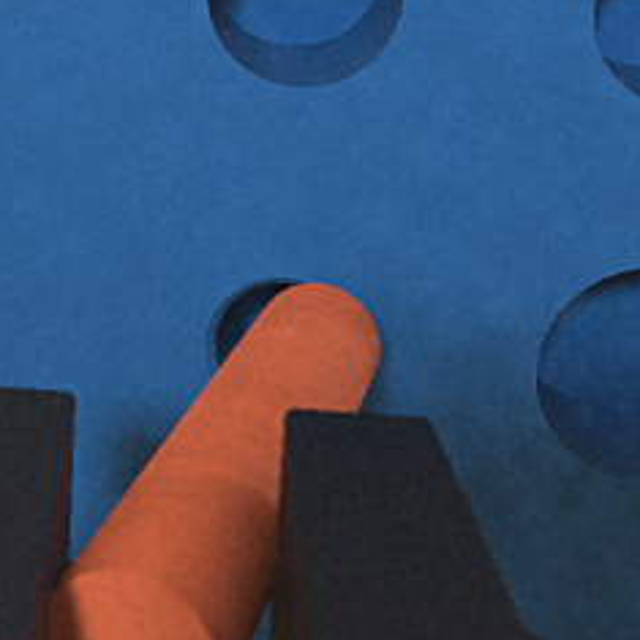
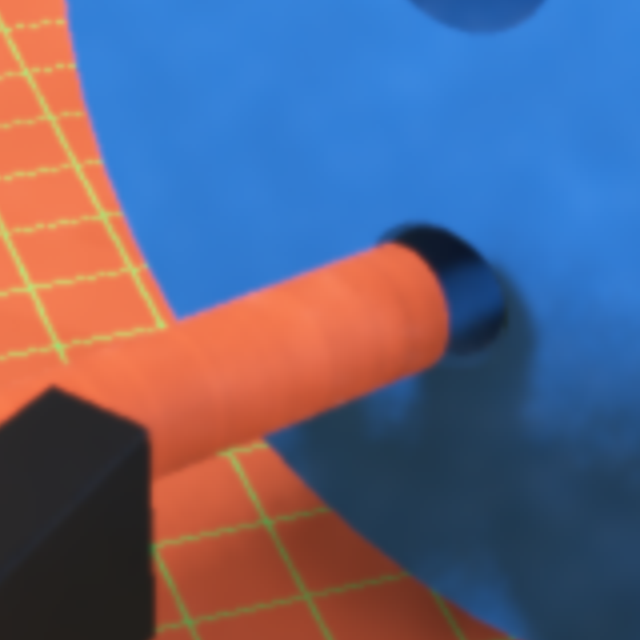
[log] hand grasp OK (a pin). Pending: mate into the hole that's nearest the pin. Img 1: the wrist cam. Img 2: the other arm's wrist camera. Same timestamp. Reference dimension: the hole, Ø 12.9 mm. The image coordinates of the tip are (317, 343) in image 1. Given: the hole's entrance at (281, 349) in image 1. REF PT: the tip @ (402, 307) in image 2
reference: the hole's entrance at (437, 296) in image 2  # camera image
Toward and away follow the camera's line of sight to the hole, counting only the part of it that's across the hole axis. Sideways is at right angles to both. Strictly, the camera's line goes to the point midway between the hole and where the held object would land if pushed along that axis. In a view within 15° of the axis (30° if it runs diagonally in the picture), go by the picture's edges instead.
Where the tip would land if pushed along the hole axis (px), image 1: (311, 299)
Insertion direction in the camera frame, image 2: [0.59, -0.55, 0.60]
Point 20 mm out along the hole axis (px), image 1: (290, 451)
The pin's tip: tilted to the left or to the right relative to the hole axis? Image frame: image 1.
Right
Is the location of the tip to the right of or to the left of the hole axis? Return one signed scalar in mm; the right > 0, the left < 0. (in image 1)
3
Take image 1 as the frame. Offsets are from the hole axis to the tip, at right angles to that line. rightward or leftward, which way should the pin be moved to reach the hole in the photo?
leftward
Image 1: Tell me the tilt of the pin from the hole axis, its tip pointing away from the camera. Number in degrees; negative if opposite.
8
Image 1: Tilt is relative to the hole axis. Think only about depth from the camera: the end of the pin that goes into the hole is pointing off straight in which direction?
Away from the camera
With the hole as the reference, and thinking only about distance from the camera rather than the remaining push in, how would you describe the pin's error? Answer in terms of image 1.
Closer to the camera than the target
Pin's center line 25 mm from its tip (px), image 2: (173, 397)
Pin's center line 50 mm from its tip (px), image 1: (162, 603)
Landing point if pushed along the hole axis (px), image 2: (464, 254)
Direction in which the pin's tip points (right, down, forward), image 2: [0.77, -0.36, 0.53]
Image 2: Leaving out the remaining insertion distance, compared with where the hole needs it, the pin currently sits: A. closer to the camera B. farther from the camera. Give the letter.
A
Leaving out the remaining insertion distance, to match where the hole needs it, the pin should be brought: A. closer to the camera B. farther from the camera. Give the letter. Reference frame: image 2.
B
